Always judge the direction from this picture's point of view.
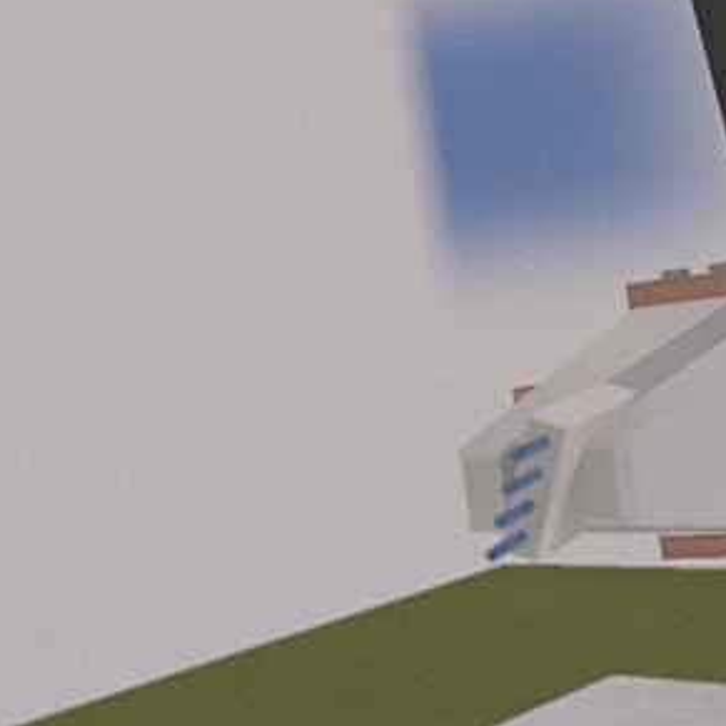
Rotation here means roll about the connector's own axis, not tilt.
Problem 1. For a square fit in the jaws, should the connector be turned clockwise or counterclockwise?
counterclockwise
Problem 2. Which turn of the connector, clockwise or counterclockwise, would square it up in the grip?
counterclockwise
